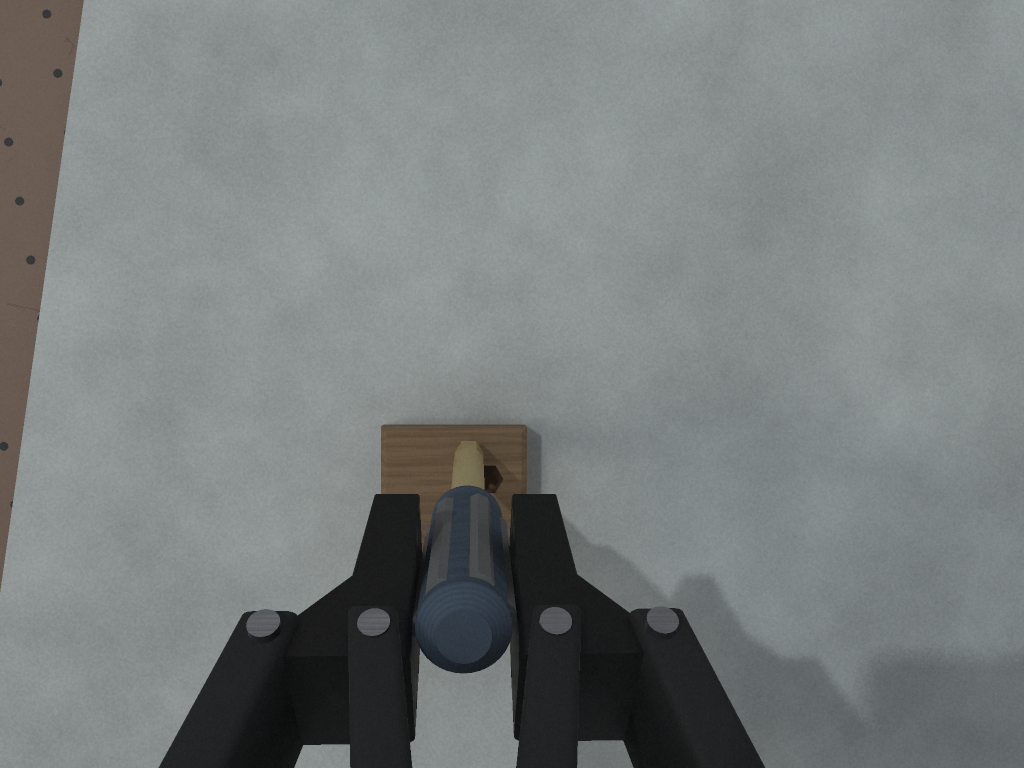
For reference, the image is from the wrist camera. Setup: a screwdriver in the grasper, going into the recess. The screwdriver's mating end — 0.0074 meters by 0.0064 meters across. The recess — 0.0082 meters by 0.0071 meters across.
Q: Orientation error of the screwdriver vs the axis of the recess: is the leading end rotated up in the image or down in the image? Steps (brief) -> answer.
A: Leading end at [469, 452]
50 mm back along its center line: [467, 512]
If it were straight, that would be at [468, 475]
The difference has a component of 37.5 px down in the image
At about 4.96 px/mm, that's 37.5 / 4.96 = 7.6 mm
Its back end leans asin(7.6 / 50) = 9° that way, so its leading end points up in the image
Answer: up
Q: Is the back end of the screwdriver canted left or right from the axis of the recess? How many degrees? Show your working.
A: Leading end at [469, 452]
50 mm back along its center line: [467, 512]
If it were straight, that would be at [468, 475]
The difference has a component of 1.4 px left
At about 4.97 px/mm, that's 1.4 / 4.97 = 0.3 mm
Its back end leans asin(0.3 / 50) = 0° that way
Answer: 0°
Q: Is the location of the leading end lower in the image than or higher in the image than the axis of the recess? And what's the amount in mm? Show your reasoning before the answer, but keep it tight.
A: Leading end at [469, 452], recess at [487, 479]
Gap along the axis ≈ 2.5 mm
Pushed straight in, it lands at [469, 451]
Its miss has a component of 27.5 px up in the image
Scale that way ≈ 3.84 px/mm
Offset = 27.5 / 3.84 = 7.2 mm
Answer: higher, 7.2 mm
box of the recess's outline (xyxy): [472, 465, 502, 492]
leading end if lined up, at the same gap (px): [487, 480]
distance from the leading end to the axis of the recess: 8.7 mm
